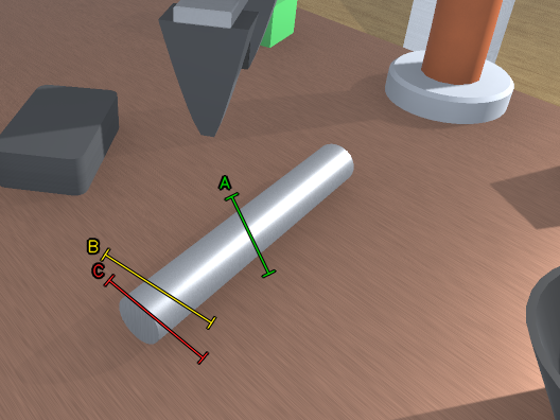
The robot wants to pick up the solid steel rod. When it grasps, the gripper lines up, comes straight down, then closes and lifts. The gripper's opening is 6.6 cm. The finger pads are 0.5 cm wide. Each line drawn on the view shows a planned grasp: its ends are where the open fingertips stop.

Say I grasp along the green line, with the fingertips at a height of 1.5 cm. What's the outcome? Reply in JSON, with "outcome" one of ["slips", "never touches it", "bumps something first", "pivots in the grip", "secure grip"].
{"outcome": "slips"}
